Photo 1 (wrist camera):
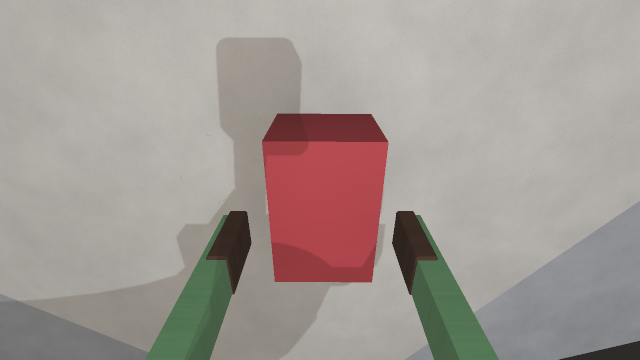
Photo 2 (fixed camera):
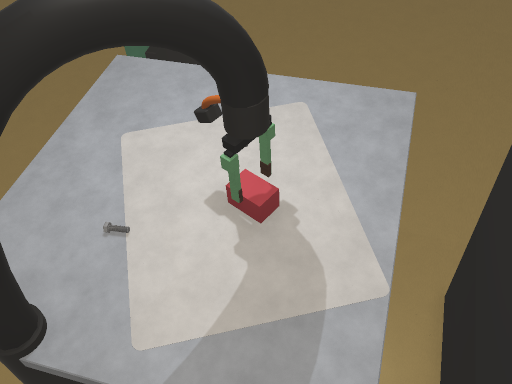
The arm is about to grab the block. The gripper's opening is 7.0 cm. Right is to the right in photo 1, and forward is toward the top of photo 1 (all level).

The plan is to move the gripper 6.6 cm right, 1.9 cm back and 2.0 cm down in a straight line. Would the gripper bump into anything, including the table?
Yes.
